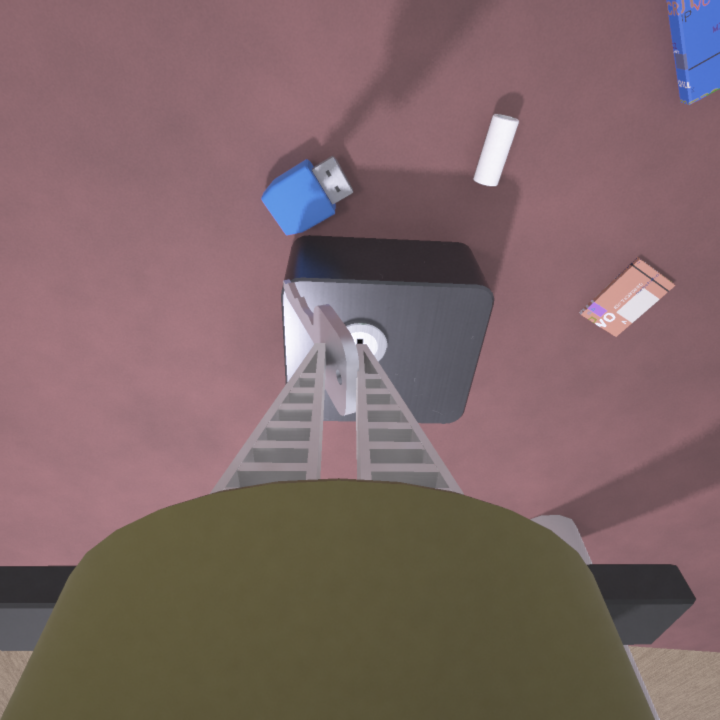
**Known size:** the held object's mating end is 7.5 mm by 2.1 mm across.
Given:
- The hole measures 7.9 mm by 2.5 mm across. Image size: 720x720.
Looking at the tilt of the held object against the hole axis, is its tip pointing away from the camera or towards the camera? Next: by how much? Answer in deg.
away, 3°

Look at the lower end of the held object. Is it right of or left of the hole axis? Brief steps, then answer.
Tip at (286,283), hole at (359,347)
Gap along the axis ≈ 0.6 mm
Pushed straight in, it lands at (286,282)
Its miss has a component of 77.0 px left
Scale that way ≈ 2.85 px/mm
Offset = 77.0 / 2.85 = 27.0 mm
Final answer: left

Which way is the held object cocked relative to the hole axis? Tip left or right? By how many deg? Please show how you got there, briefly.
Tip at (286,283)
50 mm back along its center line: (341,370)
If it were straight, that would be at (265,381)
The difference has a component of 74.3 px right
At about 4.02 px/mm, that's 74.3 / 4.02 = 18.5 mm
Its rear end leans asin(18.5 / 50) = 22° that way, so its tip points left
Final answer: left, 22°

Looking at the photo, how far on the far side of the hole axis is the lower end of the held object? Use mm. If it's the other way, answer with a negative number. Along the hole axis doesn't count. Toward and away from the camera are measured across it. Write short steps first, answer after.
Tip at (286,283), hole at (359,347)
Gap along the axis ≈ 0.6 mm
Pushed straight in, it lands at (286,282)
Its miss has a component of 59.0 px towards the camera
Scale that way ≈ 2.4 px/mm
Offset = 59.0 / 2.4 = 24.6 mm
Final answer: -24.6
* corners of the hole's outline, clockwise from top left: (356,338), (363,338), (362,355), (355,355)
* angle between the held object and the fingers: 22°
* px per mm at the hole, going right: 2.7
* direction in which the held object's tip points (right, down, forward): [-0.39, -0.56, 0.73]
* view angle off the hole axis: 36°
